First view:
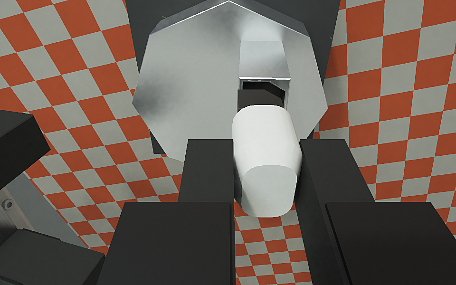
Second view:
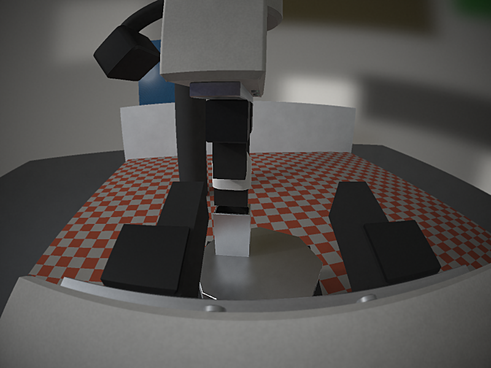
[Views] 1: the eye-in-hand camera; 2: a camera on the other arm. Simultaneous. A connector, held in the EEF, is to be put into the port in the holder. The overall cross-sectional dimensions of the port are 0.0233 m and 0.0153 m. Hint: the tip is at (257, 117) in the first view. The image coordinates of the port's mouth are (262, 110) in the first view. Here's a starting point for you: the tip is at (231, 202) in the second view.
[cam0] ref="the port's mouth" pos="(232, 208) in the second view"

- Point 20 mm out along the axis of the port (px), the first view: (264, 142)
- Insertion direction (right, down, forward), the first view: [0.05, -0.60, 0.80]
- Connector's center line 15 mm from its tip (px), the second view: (231, 182)
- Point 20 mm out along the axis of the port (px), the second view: (232, 183)
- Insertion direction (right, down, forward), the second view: [-0.01, 0.93, 0.37]
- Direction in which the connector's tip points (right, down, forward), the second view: [-0.03, 0.94, 0.33]
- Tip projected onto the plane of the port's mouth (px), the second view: (231, 209)
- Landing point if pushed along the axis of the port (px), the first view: (257, 109)
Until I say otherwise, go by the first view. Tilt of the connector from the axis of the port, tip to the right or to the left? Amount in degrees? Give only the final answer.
Left, 3°
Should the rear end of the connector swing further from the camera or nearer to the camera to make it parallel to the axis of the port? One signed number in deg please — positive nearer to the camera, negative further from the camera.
1
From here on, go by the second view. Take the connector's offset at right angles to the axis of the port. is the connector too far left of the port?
yes
